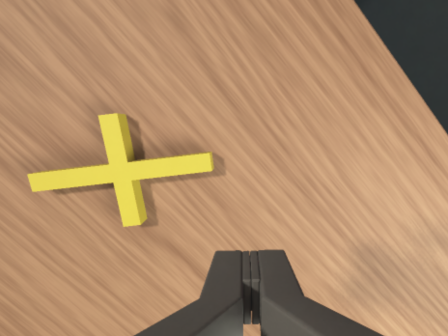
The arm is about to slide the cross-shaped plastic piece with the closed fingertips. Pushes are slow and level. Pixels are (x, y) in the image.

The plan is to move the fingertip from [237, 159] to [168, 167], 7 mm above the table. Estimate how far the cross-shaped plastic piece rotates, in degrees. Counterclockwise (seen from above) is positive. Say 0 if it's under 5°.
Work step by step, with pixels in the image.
In the image, it goes mostly left.
The center of mass is at [124, 171].
The push's line passes through the center of mass.
Pushing left, through the center of mass, slides it with almost no turn.
Answer: 0
